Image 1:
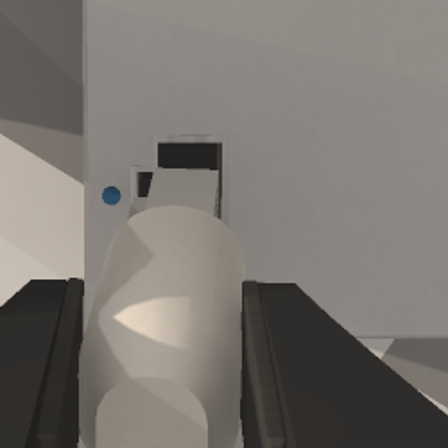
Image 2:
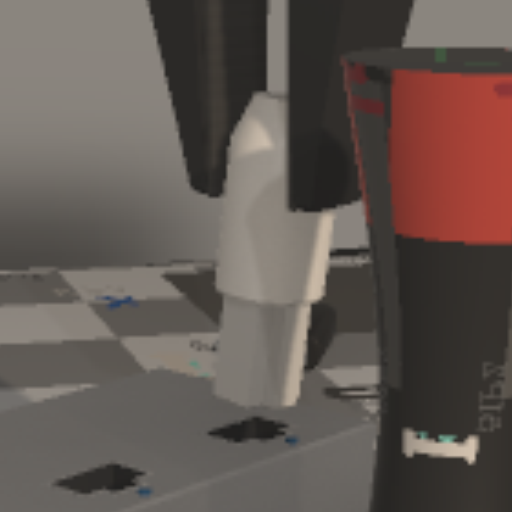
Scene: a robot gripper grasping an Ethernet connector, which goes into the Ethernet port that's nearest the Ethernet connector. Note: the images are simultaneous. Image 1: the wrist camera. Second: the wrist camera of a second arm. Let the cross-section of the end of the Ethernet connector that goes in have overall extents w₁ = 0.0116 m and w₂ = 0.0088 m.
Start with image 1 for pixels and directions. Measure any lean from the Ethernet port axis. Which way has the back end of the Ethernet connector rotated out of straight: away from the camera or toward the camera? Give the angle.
Away from the camera, 4°
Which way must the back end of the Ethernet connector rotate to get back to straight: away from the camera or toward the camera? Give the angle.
Toward the camera, 4°
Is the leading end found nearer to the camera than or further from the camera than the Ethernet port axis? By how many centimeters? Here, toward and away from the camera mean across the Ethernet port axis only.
further, 0.1 cm
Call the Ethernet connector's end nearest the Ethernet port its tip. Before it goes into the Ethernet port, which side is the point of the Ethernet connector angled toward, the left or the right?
It's angled toward the right.
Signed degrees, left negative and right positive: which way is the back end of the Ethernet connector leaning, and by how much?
-4°
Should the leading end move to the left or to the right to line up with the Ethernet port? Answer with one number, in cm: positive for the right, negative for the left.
0.1
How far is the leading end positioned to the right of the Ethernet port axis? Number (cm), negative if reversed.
-0.1
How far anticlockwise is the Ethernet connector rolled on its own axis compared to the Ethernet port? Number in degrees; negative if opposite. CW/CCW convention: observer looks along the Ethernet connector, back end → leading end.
-1
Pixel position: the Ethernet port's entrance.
(189, 195)
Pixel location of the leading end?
(185, 220)
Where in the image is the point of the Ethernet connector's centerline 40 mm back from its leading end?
(152, 431)
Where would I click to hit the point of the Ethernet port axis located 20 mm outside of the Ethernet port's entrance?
(193, 261)
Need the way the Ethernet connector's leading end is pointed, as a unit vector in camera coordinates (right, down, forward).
[0.09, -0.26, 0.96]
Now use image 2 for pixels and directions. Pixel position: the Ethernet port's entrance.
(247, 429)
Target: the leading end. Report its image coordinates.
(256, 398)
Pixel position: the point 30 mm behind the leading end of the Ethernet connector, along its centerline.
(282, 184)
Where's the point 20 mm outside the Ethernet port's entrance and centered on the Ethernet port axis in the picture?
(249, 291)
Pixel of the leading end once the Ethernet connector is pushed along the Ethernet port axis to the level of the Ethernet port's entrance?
(255, 428)
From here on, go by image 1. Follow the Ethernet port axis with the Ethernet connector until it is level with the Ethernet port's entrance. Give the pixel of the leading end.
(185, 206)
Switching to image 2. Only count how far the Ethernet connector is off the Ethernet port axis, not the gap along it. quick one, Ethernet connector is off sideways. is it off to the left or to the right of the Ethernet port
to the right
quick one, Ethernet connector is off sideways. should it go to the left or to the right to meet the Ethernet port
to the left
